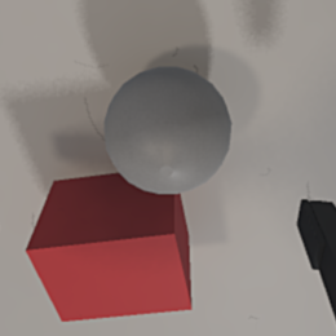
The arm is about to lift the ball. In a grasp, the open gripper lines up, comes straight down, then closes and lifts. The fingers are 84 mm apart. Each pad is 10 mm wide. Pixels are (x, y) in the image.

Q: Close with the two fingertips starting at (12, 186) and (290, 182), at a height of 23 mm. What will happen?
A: A finger catches its edge, and pushes it aside.
